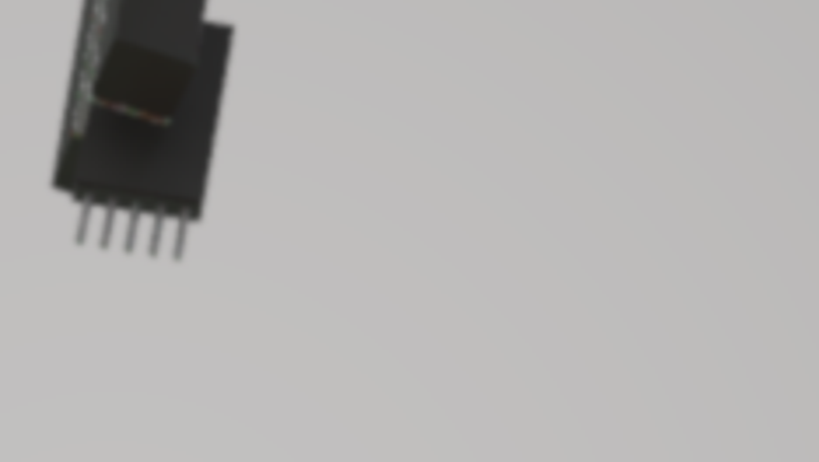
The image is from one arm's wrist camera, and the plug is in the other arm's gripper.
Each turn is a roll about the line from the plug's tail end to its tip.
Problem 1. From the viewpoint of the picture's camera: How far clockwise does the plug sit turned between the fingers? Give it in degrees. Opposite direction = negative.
-14

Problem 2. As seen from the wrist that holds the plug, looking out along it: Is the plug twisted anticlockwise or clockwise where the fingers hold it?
Clockwise

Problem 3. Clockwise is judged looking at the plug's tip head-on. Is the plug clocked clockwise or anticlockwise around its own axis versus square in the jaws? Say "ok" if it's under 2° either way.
Anticlockwise
